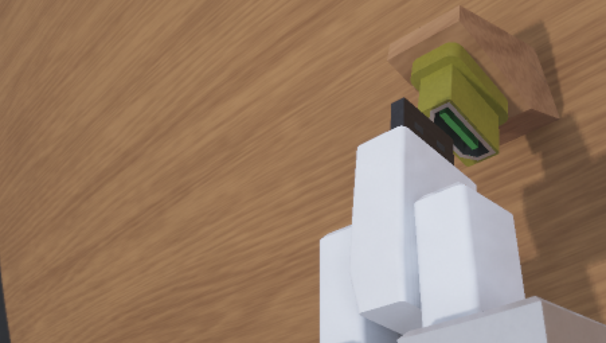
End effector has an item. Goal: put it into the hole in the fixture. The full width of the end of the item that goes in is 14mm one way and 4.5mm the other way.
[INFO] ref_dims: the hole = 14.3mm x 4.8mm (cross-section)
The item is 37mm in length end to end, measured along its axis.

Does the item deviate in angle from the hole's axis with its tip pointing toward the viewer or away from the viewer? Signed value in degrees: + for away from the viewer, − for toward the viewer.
-5.0
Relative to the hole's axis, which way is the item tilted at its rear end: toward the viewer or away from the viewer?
away
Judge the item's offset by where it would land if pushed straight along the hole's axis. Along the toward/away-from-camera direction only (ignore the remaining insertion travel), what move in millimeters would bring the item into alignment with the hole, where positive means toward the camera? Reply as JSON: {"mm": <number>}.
{"mm": -9}
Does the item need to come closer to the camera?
No.
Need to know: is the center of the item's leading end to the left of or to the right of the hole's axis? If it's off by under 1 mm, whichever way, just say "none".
left
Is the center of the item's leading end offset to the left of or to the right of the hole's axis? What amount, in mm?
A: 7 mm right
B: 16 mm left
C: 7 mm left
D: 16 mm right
C
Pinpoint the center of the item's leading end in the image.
(419, 123)
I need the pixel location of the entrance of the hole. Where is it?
(459, 134)
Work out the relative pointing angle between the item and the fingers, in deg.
7.0°
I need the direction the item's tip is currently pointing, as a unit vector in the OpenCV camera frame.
[0.01, -0.76, 0.66]
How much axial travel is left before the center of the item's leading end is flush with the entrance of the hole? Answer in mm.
7 mm
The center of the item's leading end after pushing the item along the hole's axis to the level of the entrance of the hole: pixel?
(422, 95)
